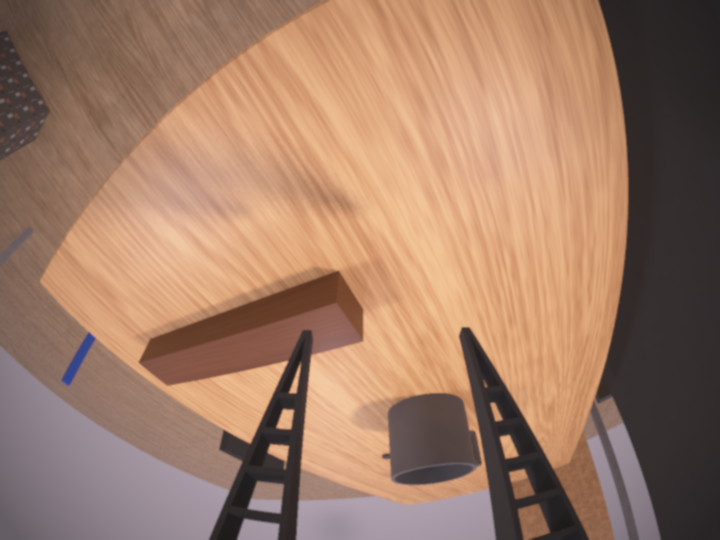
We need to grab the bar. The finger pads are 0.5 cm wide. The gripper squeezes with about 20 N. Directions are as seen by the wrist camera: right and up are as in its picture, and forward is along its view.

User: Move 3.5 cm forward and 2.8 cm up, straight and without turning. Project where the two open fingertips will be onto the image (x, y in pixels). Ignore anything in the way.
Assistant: [322, 264] and [439, 263]

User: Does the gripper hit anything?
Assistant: No.
